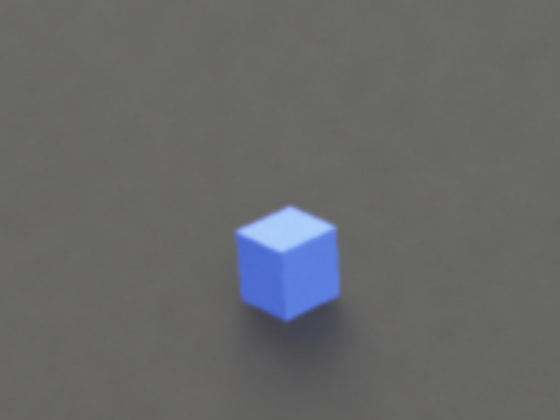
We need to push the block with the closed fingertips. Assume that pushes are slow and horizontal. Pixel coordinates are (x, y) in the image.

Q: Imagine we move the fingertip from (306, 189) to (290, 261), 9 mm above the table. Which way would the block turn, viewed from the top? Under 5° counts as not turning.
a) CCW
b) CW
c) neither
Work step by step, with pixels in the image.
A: In the image, it goes mostly down.
The center of mass is at (288, 263). Projected to the push's height, it's at (288, 271).
The push's line passes through the center of mass.
Pushing down, through the center of mass, slides it with almost no turn.
Answer: c
